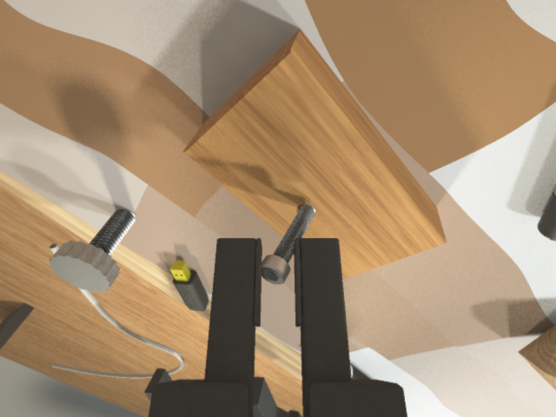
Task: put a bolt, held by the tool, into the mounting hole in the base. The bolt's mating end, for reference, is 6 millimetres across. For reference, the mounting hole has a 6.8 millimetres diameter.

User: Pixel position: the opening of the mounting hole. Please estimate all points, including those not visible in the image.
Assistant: x=304, y=211
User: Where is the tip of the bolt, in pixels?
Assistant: x=308, y=209
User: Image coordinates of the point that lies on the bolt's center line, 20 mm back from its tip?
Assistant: x=287, y=247
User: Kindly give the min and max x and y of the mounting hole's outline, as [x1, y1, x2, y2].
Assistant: [295, 204, 313, 217]
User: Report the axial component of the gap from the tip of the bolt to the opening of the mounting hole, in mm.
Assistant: 2.4
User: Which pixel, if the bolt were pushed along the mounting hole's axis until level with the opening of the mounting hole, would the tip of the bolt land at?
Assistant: x=309, y=205
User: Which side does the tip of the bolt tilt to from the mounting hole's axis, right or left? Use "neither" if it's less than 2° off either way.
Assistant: Right
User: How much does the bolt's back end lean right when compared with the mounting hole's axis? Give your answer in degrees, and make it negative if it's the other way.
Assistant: -15
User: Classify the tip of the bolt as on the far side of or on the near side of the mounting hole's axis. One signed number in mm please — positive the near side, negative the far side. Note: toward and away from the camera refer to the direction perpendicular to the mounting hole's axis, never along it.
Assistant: +3.2
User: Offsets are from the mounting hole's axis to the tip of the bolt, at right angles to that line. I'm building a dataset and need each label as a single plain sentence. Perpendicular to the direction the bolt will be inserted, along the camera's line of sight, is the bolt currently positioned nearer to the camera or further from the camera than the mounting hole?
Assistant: It is positioned nearer to the camera.
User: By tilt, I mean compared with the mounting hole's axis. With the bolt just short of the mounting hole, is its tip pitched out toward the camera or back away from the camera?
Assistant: Out toward the camera
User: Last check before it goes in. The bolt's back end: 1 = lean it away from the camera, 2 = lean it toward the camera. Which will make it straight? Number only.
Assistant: 2
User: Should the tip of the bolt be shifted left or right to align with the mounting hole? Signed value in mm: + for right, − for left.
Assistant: -1.4
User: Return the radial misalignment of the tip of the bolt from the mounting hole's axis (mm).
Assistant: 3.5
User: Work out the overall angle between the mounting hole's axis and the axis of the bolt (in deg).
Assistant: 15
